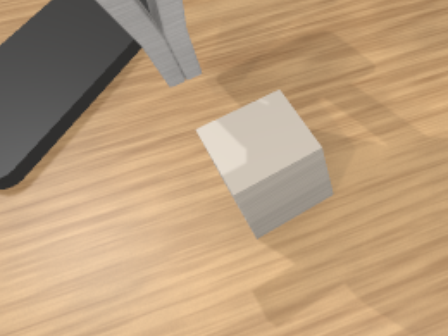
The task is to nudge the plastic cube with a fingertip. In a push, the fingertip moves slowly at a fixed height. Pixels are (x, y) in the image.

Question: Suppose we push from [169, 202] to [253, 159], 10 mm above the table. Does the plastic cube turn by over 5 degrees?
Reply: Yes
